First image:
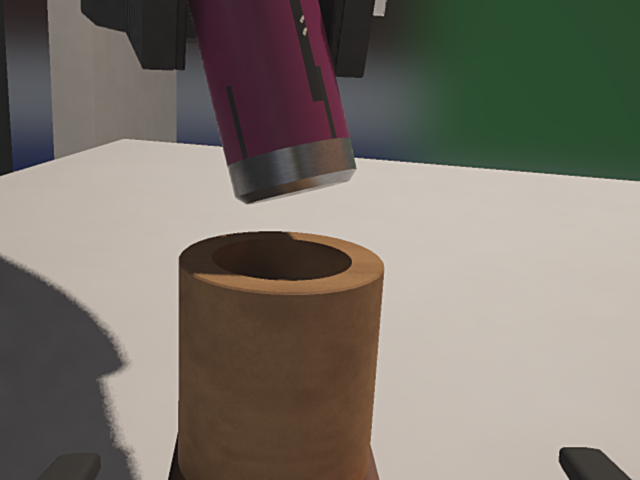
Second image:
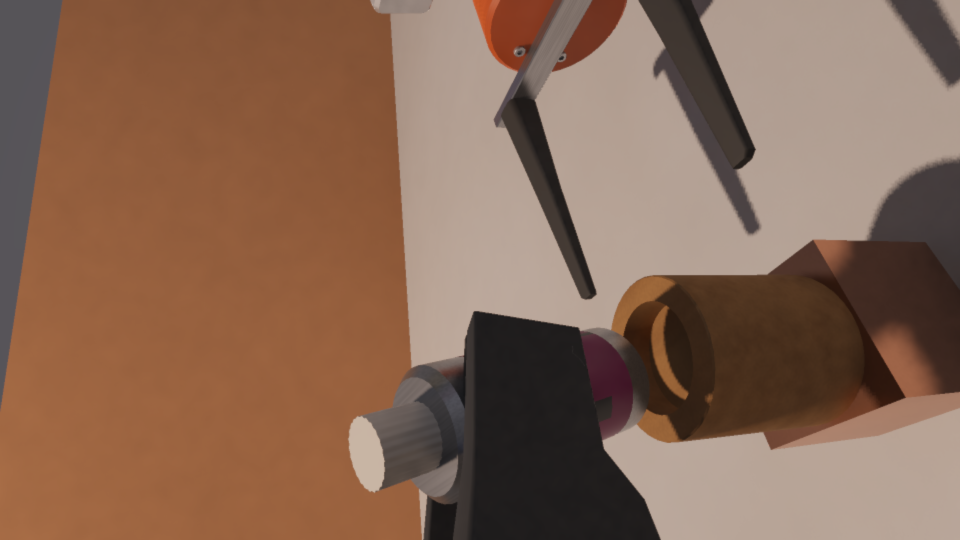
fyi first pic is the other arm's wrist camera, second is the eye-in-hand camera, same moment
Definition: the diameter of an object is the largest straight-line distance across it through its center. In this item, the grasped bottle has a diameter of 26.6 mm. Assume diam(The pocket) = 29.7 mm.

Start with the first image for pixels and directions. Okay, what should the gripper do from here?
Tilt the grasped bottle's tail end 16° to the right and 14° nearer to the camera, pivoting on its leading end. Shift the grasped bottle 2.8 mm to the left and 3.8 mm nearer to the camera. Then push it straight in.
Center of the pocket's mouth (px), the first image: [282, 257]
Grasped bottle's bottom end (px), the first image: [298, 192]
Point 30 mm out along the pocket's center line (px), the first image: [288, 115]
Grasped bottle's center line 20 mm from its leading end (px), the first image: [276, 100]
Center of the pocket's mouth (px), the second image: [654, 357]
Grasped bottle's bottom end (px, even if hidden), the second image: [608, 377]
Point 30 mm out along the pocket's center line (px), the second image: [551, 363]
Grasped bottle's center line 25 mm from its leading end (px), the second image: [540, 399]
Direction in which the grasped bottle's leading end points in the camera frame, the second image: [0.77, -0.07, 0.63]
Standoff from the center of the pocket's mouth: 13.4 mm
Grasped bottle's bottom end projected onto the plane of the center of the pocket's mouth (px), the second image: [652, 374]
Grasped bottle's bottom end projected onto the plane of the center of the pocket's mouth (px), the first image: [295, 253]
